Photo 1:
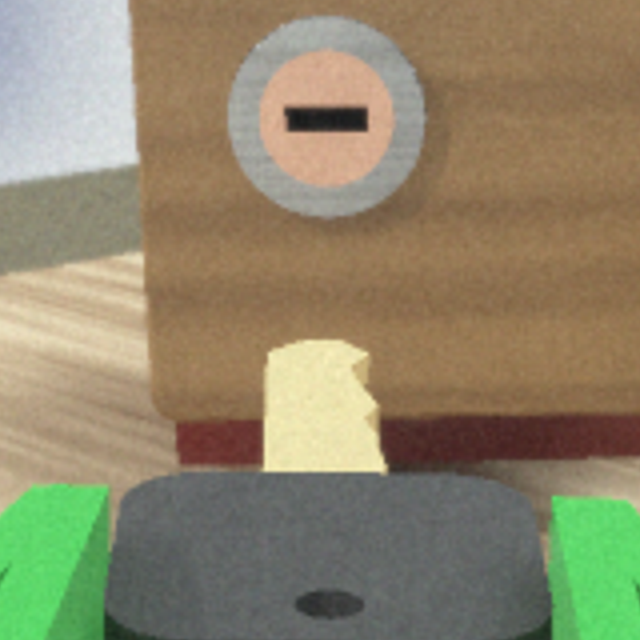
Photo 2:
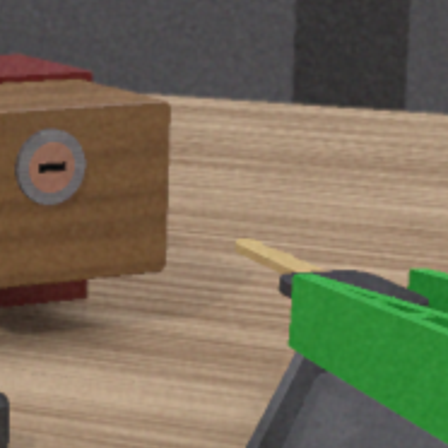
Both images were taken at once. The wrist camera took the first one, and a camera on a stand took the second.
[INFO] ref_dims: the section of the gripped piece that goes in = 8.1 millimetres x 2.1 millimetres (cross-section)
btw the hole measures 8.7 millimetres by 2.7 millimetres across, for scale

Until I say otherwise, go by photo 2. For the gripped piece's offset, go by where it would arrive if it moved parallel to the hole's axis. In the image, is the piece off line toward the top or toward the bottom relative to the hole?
Toward the bottom

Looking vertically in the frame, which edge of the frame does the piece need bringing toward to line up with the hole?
The top edge

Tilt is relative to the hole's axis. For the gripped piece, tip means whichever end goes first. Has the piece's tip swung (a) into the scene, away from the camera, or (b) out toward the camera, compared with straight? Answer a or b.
b

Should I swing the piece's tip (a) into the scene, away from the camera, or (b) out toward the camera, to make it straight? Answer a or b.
a

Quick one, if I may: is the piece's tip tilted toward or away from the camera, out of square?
Toward

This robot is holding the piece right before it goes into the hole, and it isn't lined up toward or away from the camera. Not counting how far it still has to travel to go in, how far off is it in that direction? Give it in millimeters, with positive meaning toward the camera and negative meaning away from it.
-3.4 mm

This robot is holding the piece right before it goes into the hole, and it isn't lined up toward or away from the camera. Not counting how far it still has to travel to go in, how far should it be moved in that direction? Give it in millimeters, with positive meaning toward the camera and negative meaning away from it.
+3.4 mm

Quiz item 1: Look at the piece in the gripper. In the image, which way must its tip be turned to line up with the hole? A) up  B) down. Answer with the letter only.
B

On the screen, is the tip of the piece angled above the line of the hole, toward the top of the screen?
Yes
